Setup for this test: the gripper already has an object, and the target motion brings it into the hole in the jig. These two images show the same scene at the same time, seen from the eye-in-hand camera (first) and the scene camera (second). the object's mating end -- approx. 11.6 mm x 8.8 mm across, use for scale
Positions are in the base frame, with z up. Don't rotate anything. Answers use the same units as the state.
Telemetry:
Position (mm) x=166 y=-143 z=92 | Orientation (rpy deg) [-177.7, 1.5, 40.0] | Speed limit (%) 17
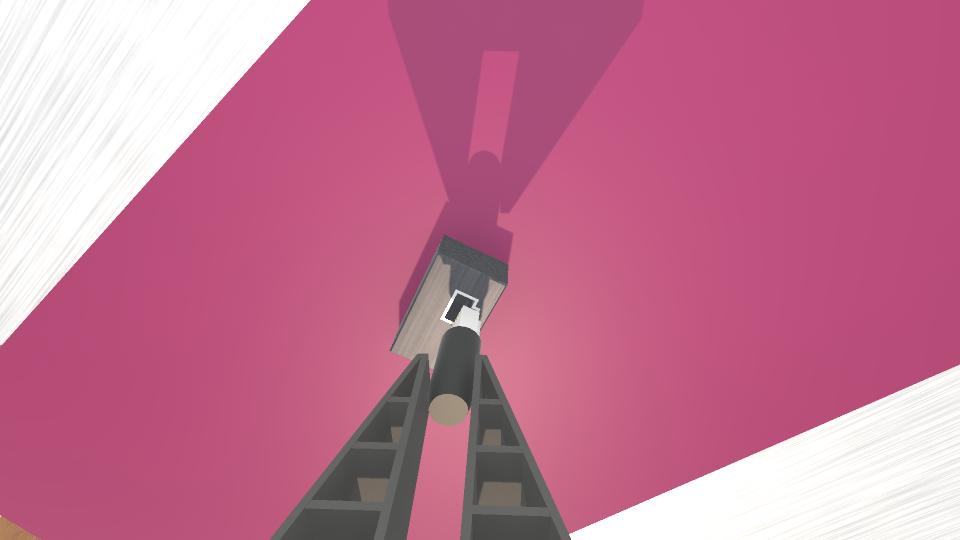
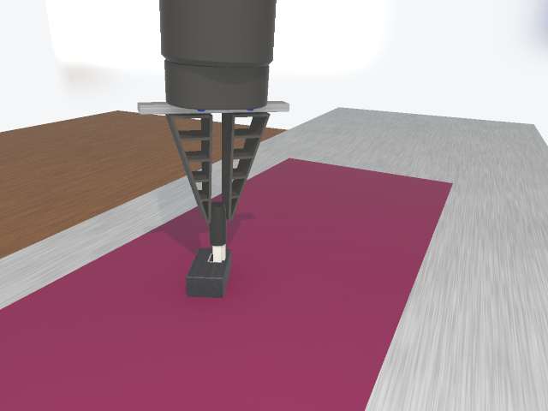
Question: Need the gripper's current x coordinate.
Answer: 166 mm

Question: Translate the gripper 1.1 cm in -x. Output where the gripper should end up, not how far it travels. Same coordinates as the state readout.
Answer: x=155 y=-143 z=92

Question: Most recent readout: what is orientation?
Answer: [-177.7, 1.5, 40.0]
